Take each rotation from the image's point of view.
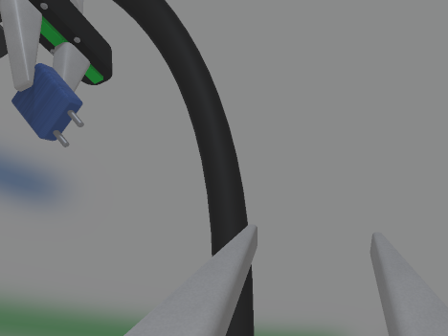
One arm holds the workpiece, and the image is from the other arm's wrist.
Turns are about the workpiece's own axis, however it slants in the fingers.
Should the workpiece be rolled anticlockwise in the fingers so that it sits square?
no
